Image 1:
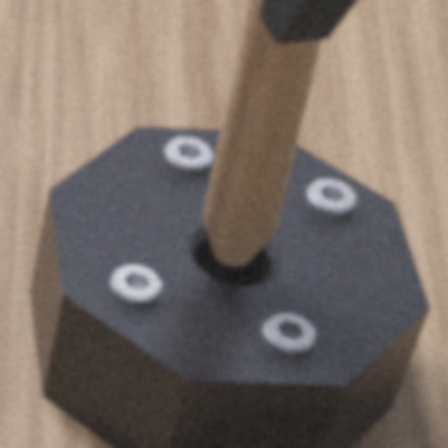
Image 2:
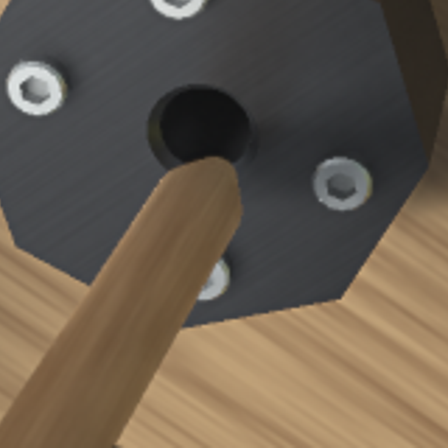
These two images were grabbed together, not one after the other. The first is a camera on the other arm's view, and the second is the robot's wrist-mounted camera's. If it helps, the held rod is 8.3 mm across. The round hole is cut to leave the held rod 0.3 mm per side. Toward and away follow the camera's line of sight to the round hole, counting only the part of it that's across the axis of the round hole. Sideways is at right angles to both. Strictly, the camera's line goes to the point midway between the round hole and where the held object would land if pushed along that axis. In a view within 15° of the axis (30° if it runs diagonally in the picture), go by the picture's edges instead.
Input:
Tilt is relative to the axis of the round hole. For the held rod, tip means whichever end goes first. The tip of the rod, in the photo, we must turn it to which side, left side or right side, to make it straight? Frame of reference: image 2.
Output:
left

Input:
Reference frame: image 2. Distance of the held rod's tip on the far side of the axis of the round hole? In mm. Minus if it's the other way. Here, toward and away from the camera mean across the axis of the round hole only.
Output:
1.8

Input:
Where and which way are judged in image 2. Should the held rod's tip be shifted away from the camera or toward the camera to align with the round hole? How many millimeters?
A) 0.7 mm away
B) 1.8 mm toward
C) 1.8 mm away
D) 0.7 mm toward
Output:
B
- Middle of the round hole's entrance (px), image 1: (235, 253)
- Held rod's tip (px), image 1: (232, 254)
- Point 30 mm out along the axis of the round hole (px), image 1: (292, 52)
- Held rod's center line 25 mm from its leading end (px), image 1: (272, 74)
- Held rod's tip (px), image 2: (216, 176)
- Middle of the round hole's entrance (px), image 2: (202, 134)
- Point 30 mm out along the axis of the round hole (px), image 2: (105, 342)
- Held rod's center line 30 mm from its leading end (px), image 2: (90, 382)
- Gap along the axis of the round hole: 2.6 mm
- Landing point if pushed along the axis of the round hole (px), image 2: (222, 160)
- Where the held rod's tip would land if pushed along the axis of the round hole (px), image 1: (227, 270)

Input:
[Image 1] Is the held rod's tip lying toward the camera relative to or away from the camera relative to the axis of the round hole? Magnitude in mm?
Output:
Toward, 3.3 mm

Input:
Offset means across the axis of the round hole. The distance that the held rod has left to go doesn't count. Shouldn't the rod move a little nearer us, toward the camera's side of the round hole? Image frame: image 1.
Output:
No
